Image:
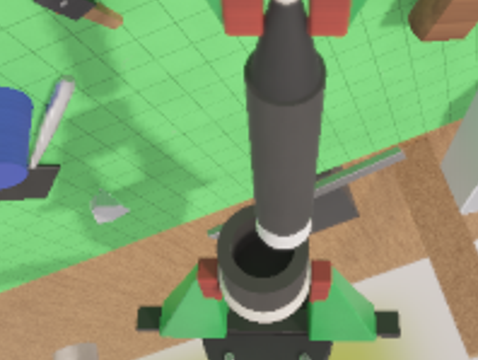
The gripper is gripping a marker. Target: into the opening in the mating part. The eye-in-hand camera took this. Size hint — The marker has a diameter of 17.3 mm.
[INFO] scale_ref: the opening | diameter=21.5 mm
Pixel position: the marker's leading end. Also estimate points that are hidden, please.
[283, 223]

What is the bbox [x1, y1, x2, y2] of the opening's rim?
[231, 216, 294, 278]

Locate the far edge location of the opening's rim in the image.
[262, 216]

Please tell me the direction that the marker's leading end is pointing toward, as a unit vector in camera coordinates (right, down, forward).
[0.02, 0.55, 0.83]

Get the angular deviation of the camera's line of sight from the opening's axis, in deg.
20

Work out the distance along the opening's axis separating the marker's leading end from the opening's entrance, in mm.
15.4

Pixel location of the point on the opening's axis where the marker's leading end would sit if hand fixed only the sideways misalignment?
[261, 229]
